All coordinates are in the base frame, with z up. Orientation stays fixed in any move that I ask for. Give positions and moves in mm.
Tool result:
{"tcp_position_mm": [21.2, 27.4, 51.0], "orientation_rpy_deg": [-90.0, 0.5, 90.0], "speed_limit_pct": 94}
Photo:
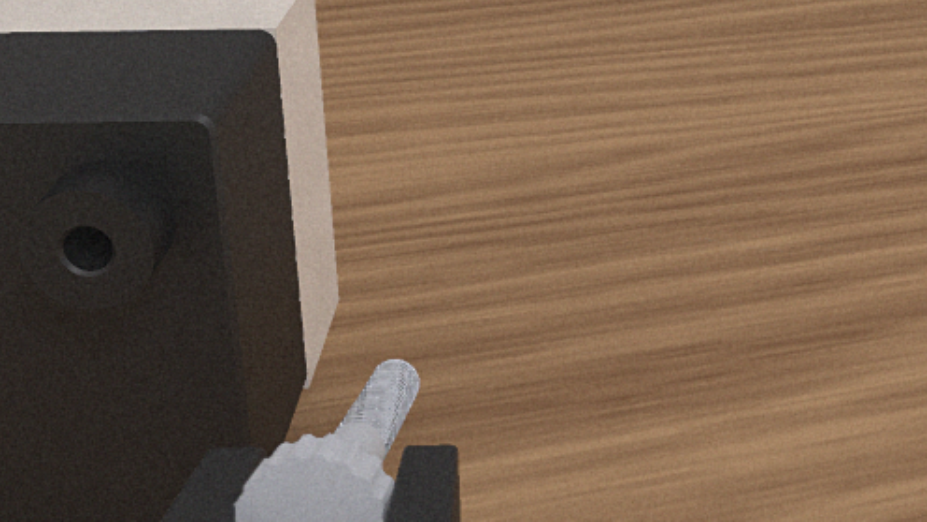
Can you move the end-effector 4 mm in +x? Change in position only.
[4.0, 0.0, 0.0]
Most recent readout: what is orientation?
[-90.0, 0.5, 90.0]
